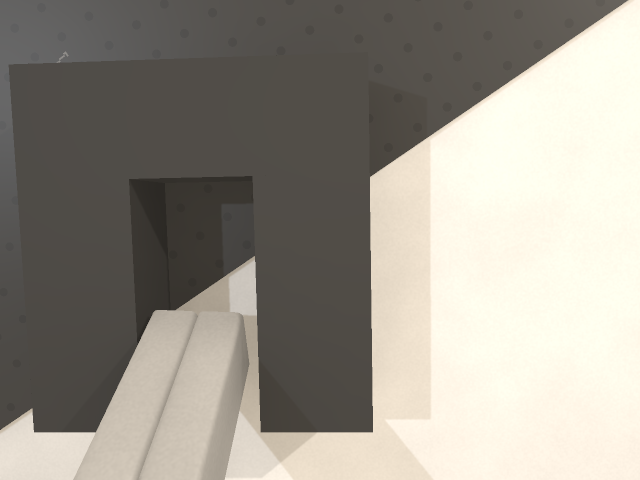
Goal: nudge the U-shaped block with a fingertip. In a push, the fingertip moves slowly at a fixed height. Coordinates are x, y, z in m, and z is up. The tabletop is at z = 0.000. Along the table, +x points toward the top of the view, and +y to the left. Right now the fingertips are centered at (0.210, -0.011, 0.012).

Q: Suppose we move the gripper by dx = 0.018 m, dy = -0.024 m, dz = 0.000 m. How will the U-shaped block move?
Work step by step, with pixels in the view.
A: The push goes from (203, 338) to (296, 269).
In the view, it goes mostly right.
The center of mass is at (206, 229).
The push's line passes below the center of mass.
Pushing right, below the center of mass, turns it counterclockwise.
Answer: It slides, and turns counterclockwise by about 20° (seen from above).
